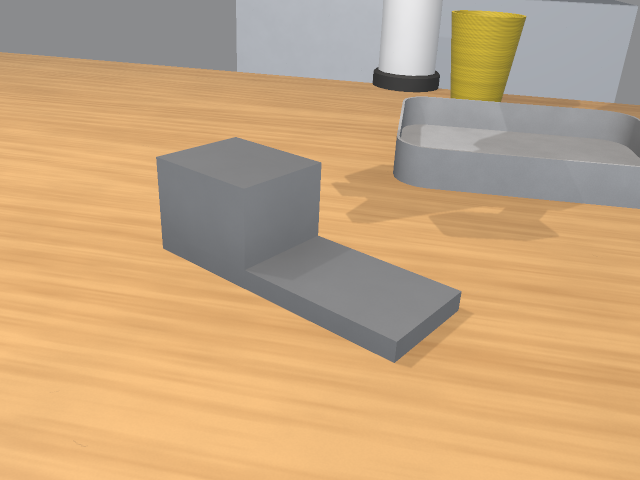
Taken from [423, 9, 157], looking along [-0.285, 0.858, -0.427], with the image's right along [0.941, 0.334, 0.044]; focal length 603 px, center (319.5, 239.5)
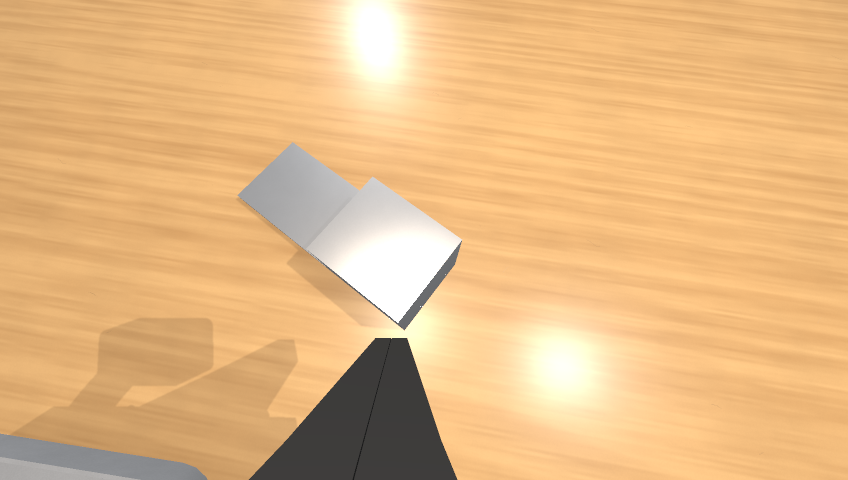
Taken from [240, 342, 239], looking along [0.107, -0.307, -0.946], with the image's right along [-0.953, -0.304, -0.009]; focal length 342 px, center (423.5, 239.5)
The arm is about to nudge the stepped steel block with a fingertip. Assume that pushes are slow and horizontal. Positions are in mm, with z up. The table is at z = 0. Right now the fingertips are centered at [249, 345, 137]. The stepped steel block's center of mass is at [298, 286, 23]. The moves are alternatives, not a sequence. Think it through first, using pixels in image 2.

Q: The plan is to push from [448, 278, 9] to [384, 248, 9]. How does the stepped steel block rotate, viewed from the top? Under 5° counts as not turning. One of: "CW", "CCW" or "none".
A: Center of mass: [370, 244]
Path: [192, 184] to [285, 173]
Looking along the push, its line passes 71 mm left of the center of mass.
Pushing on the left turns it clockwise.
Answer: CW

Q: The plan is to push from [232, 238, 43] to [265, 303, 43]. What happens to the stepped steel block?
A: Center of mass: [370, 244]
Path: [488, 195] to [406, 275]
Looking along the push, its line passes 36 mm left of the center of mass.
Pushing on the left turns it clockwise.
Answer: It slides, and turns clockwise by about 30° (seen from above).

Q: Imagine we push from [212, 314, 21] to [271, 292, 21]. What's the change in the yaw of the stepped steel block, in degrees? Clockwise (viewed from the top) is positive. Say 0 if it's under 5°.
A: Center of mass: [370, 244]
Path: [483, 325] to [404, 265]
Looking along the push, its line passes 3 mm right of the center of mass.
That leaves almost no lever to turn it.
Answer: 0

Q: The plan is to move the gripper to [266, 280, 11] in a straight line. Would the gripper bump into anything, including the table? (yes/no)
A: Path of the gripper's tip: [392, 356] to [418, 255]
Height above the table: 137 mm to 11 mm
After 91 mm, a finger hits the stepped steel block at [413, 283].
Answer: yes

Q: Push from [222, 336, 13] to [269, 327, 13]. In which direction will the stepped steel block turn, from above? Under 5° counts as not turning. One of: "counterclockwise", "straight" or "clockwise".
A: Center of mass: [370, 244]
Path: [457, 357] to [390, 319]
Looking along the push, its line passes 36 mm left of the center of mass.
Pushing on the left turns it clockwise.
Answer: clockwise

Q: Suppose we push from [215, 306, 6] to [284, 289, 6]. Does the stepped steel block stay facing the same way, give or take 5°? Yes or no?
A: Center of mass: [370, 244]
Path: [478, 315] to [390, 261]
The line of the push goes through the center of mass.
That leaves almost no lever to turn it.
Answer: Yes

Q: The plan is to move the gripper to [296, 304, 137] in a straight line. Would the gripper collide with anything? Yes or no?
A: Path of the gripper's tip: [392, 356] to [302, 188]
Height above the table: 137 mm to 137 mm
Nothing is in the way.
Answer: No

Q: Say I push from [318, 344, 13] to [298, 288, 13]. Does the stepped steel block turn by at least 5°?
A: Center of mass: [370, 244]
Path: [311, 321] to [370, 252]
The line of the push goes through the center of mass.
That leaves almost no lever to turn it.
Answer: No.
